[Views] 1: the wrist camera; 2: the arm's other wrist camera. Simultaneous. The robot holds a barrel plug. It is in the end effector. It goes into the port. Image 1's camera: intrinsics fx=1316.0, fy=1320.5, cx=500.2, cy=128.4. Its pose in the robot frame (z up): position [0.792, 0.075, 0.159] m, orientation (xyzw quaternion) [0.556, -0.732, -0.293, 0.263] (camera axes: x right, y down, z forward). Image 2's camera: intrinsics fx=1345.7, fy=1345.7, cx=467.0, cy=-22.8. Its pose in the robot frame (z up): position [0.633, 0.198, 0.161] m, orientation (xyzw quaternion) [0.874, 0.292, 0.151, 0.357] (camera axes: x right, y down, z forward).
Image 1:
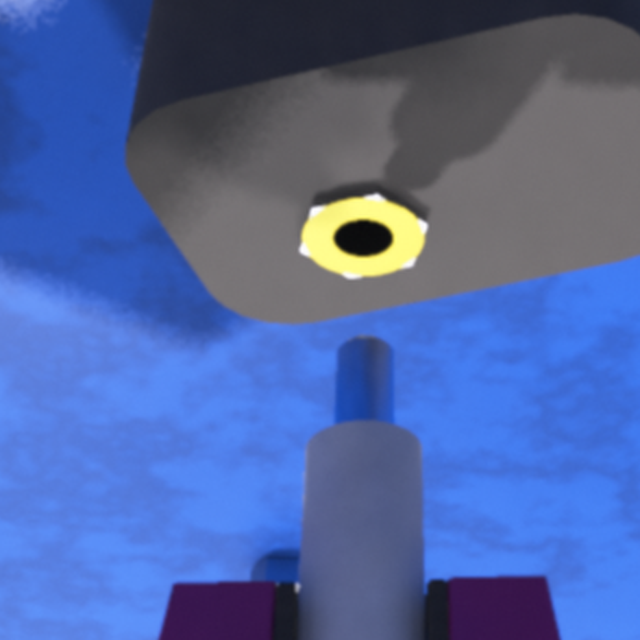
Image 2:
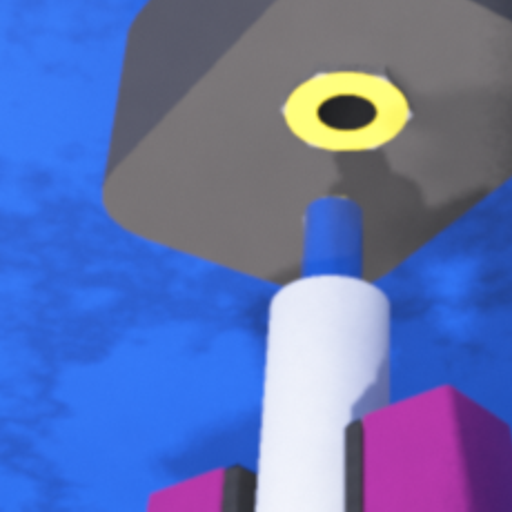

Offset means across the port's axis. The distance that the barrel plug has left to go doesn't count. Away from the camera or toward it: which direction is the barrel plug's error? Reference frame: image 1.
Away from the camera.

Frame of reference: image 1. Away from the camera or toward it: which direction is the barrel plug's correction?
Toward the camera.
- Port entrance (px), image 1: [363, 238]
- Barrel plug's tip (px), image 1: [365, 346]
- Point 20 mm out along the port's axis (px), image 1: [360, 410]
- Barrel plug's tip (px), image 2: [334, 207]
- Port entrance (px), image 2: [346, 112]
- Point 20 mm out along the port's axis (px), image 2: [345, 285]
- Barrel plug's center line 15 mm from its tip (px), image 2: [329, 349]
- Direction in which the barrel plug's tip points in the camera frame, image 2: [-0.04, -0.70, 0.71]
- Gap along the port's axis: 12.1 mm
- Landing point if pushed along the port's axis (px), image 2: [335, 106]
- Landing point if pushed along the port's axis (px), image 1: [366, 246]
